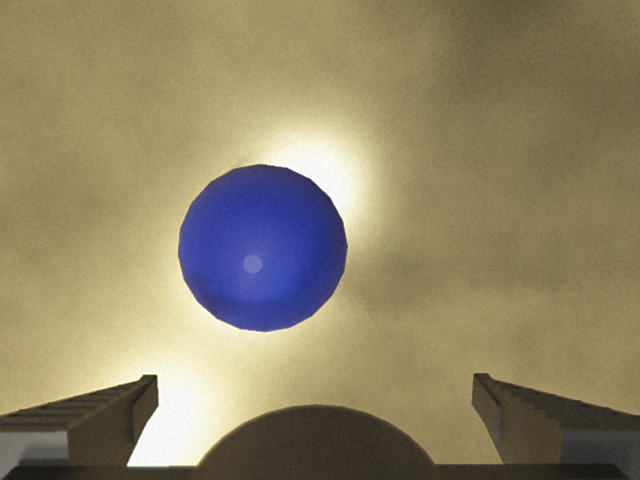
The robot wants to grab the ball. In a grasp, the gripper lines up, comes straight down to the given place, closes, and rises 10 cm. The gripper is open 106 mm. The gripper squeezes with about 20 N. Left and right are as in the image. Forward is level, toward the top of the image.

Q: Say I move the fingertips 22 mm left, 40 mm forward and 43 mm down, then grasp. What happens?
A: It's held firmly, and lifts cleanly.
